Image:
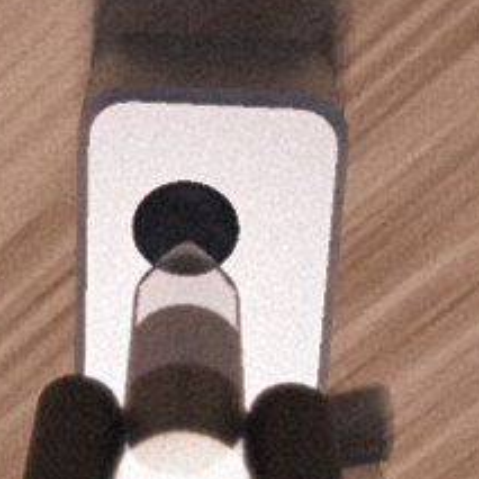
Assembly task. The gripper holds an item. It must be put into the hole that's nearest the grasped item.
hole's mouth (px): [185, 229]
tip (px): [187, 253]
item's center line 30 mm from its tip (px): [183, 426]
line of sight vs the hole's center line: 29°
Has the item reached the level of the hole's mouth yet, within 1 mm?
no
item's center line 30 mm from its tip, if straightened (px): [183, 426]
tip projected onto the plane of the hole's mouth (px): [189, 162]
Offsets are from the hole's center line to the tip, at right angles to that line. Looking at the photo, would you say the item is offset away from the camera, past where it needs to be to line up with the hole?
No
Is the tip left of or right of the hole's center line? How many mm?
right, 0.3 mm
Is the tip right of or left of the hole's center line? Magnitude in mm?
right, 0.3 mm
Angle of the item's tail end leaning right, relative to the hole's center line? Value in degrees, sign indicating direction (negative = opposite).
0
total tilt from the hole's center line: 0°
